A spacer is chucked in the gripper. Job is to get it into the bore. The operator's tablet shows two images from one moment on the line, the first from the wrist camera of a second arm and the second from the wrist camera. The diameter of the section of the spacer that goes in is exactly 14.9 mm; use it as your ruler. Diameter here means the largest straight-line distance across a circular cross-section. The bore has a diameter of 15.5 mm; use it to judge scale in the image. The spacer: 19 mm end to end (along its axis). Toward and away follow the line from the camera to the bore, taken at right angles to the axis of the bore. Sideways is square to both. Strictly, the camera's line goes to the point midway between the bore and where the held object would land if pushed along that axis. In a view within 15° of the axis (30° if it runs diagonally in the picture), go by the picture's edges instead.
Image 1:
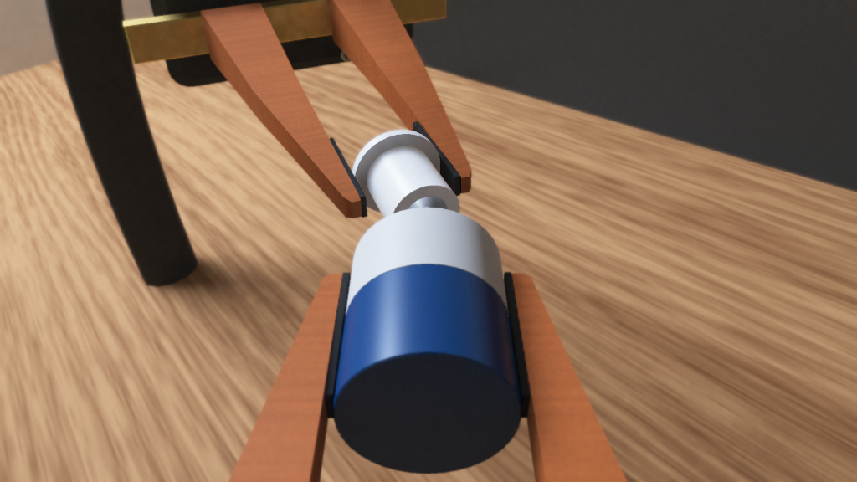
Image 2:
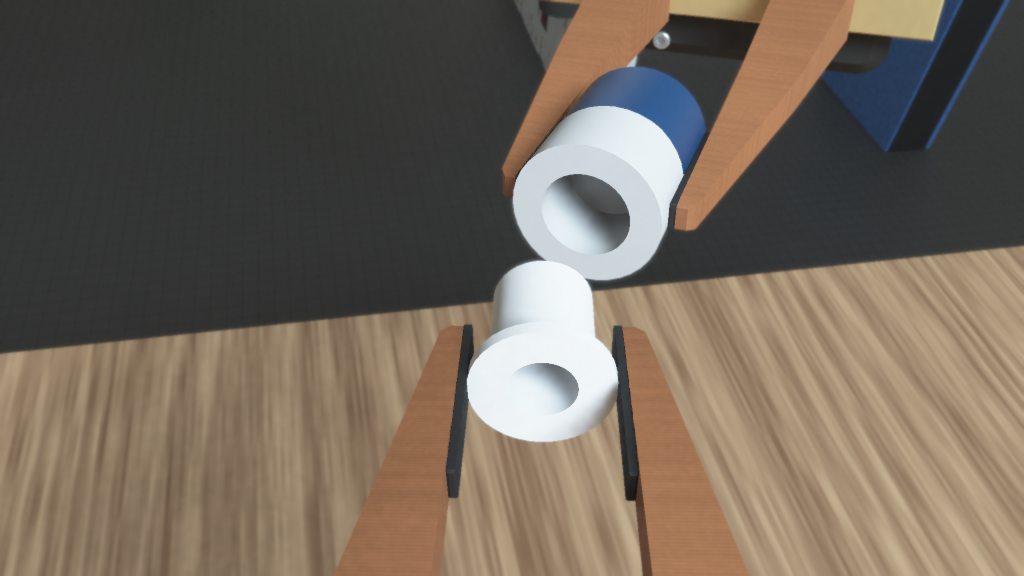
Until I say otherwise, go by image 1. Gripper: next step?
Tilt the spacer's rear end 21 degrees right, pivoting on its leading end. Move the spacer 3 mm to the near side. Then guide it straight in.
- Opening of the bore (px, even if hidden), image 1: [427, 268]
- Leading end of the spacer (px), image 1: [426, 216]
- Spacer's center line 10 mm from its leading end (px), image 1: [409, 191]
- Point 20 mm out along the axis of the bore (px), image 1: [426, 204]
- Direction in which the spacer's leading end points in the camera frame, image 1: [0.36, 0.57, -0.74]
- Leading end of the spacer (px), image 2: [542, 301]
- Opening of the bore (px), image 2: [585, 215]
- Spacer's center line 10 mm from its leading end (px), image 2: [542, 344]
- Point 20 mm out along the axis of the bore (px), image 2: [541, 283]
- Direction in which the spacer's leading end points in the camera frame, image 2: [0.03, -0.60, 0.80]
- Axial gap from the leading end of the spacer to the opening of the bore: 20 mm
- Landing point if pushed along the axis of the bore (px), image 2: [585, 231]
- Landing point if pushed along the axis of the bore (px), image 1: [426, 281]

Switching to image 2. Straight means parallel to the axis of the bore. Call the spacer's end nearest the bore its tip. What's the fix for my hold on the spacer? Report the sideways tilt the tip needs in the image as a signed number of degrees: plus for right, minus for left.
19°

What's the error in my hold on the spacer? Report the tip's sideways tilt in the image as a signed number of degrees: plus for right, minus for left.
-19°
